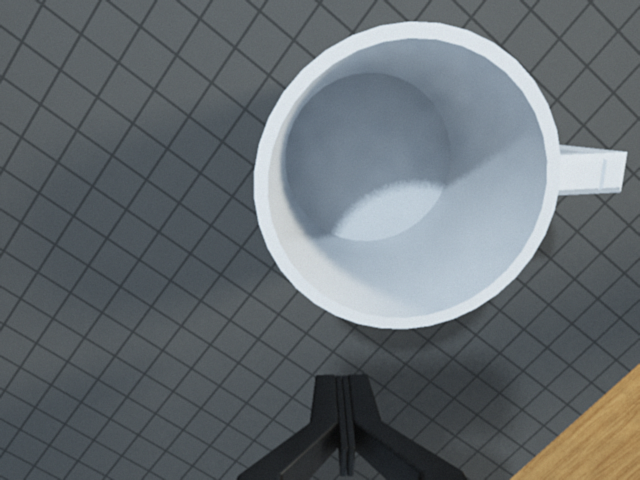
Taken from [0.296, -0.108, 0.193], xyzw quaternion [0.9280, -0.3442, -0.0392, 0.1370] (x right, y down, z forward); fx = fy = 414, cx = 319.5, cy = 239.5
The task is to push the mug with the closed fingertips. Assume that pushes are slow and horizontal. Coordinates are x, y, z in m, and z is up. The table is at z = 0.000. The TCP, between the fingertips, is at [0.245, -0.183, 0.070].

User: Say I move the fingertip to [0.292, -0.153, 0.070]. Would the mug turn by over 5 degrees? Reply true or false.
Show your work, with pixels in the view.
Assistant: The push goes from [341, 388] to [394, 241].
In the view, it goes mostly up.
The center of mass is at [394, 168]. Projected to the push's height, it's at [416, 182].
The push's line passes through the center of mass.
Pushing up, through the center of mass, slides it with almost no turn.
Answer: false
